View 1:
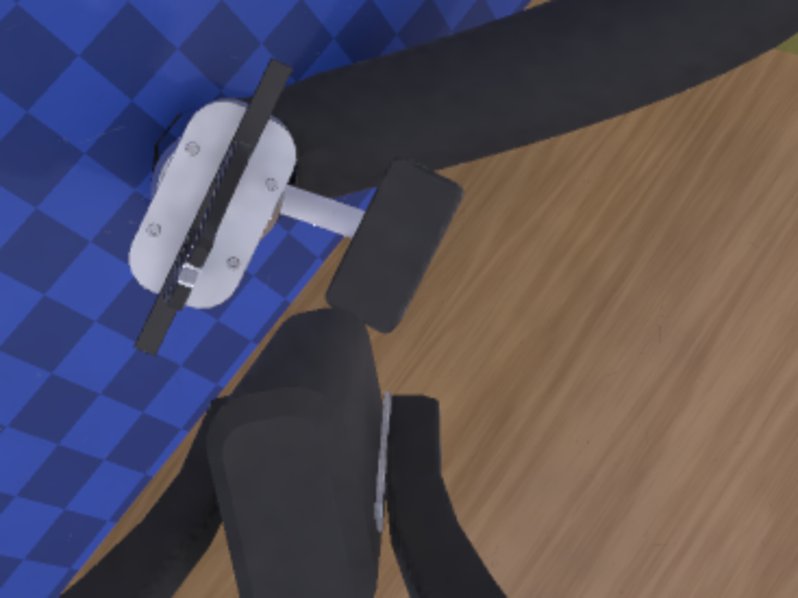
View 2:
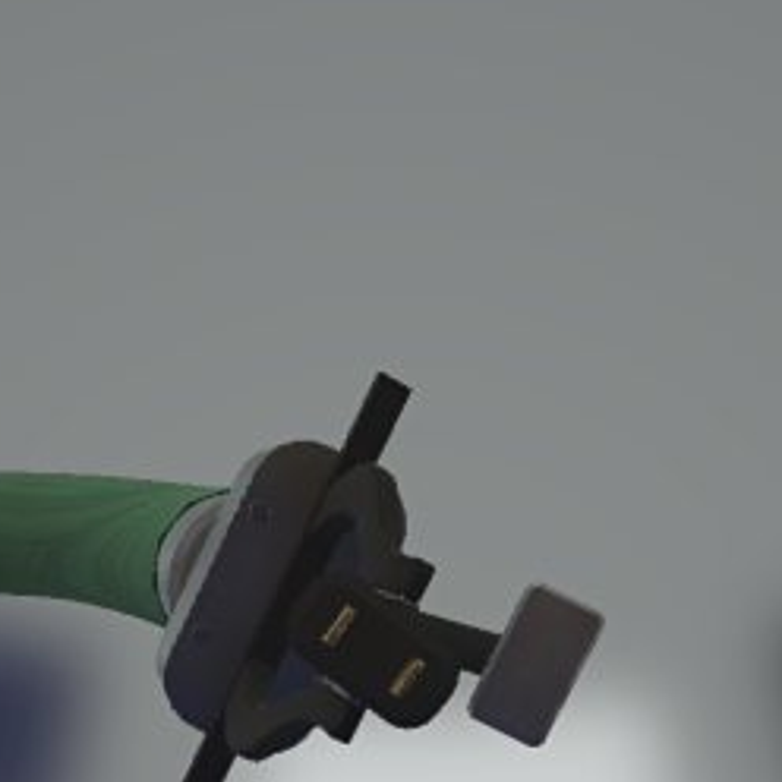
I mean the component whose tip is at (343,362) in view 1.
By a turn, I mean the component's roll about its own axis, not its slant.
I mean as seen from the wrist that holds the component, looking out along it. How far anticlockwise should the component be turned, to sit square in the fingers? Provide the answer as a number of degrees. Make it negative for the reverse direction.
-11
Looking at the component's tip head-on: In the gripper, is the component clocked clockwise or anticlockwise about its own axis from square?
Clockwise
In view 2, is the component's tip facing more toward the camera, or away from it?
Toward
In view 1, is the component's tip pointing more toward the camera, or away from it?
Away
